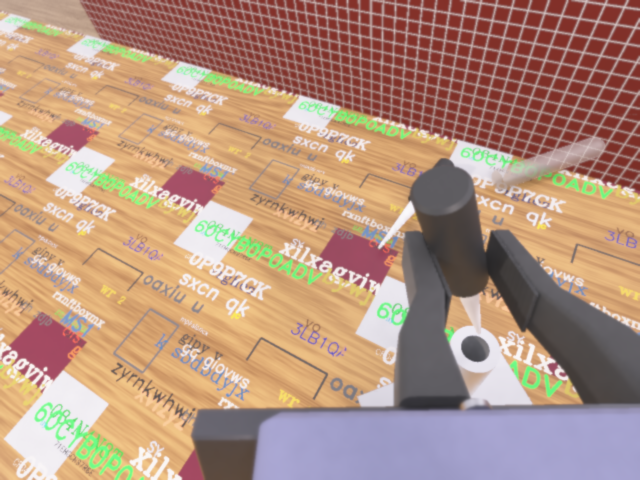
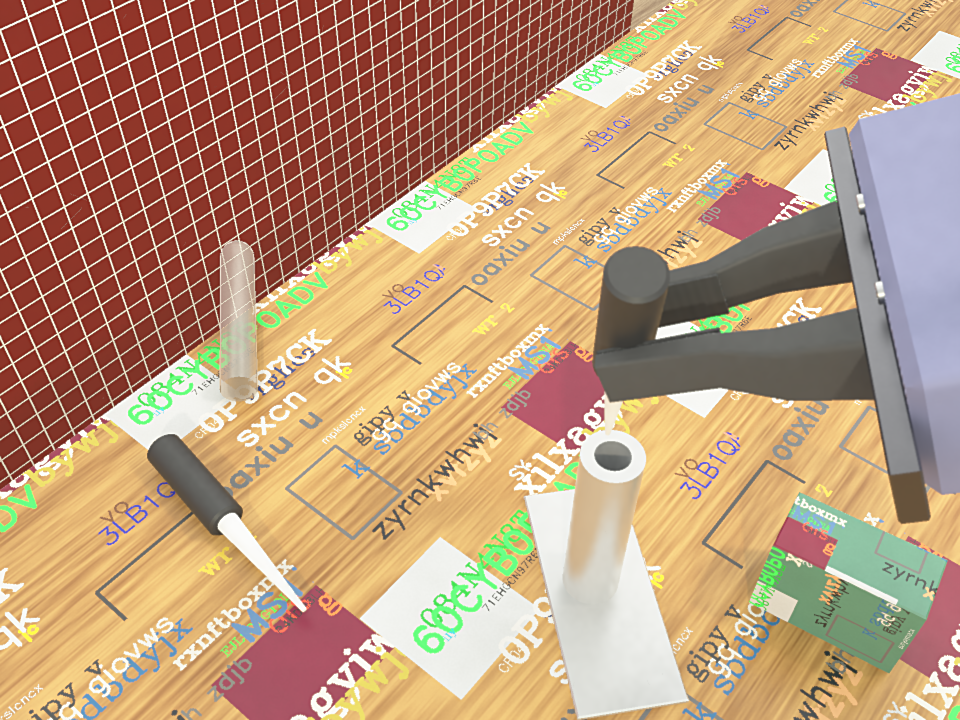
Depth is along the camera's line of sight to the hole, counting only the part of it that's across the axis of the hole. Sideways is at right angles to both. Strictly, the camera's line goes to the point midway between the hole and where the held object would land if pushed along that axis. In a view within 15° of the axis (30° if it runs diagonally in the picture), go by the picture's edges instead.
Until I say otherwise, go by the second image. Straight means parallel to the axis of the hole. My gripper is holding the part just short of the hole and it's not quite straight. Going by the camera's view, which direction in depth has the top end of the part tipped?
Toward the camera

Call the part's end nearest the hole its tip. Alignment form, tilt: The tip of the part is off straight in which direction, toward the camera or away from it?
The tip is off straight by 17° away from the camera.

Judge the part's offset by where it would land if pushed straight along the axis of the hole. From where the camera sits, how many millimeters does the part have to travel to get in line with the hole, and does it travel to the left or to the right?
3 mm, to the right

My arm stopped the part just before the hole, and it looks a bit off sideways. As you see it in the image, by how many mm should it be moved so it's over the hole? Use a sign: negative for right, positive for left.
-3 mm

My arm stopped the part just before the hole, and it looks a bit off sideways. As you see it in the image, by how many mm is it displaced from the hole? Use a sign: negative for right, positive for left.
+3 mm
